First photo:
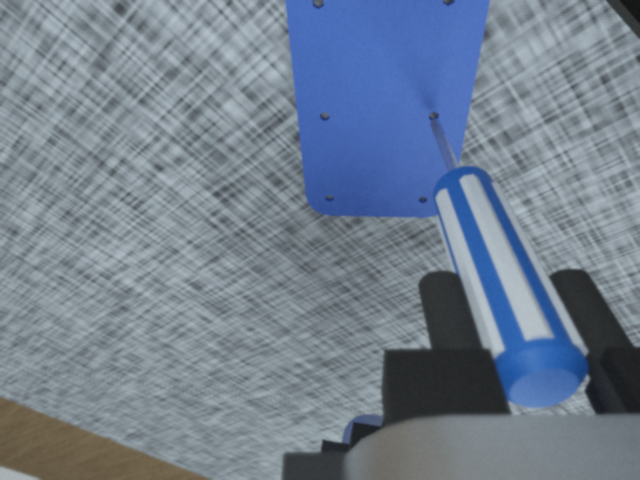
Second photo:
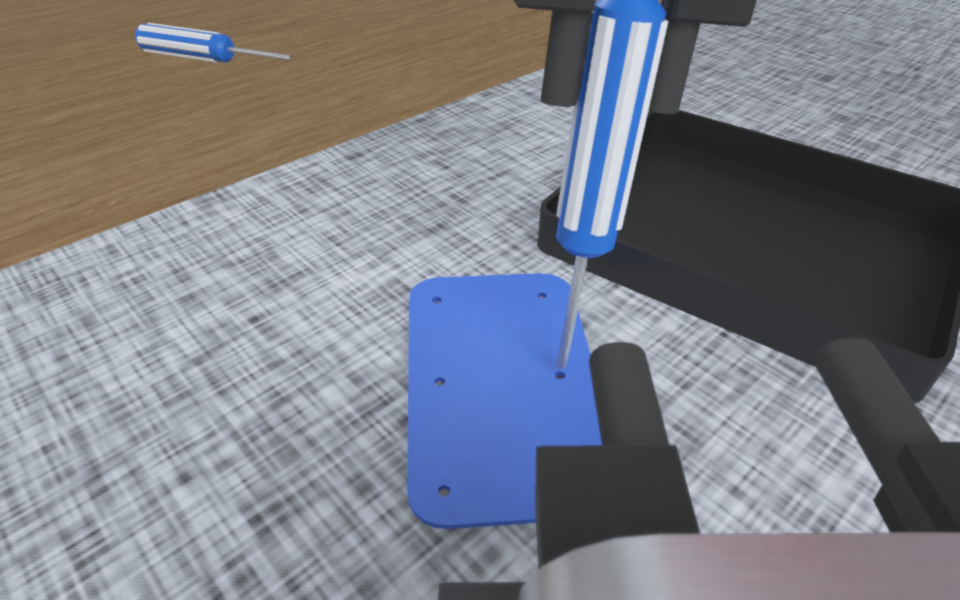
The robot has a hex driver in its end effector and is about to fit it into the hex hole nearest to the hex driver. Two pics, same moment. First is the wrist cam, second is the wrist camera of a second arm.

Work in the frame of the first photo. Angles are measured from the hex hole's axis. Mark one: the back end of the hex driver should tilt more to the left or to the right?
left
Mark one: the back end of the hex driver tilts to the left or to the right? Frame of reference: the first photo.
right
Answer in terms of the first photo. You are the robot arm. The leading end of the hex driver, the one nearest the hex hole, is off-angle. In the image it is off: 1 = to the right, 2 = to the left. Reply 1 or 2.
2
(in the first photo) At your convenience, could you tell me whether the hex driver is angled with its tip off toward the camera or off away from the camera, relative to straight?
Away
